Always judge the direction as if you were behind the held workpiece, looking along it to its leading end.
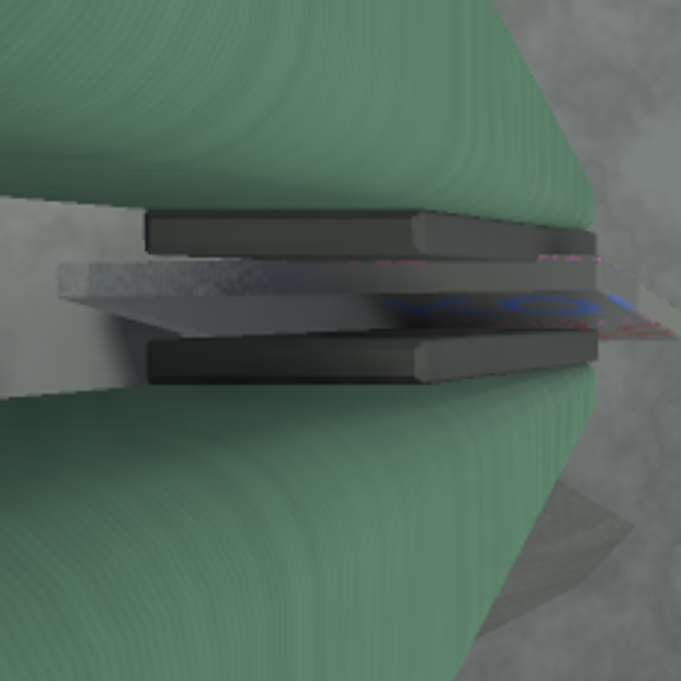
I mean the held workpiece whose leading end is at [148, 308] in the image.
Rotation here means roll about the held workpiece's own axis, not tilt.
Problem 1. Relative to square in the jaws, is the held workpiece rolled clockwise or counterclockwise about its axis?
clockwise
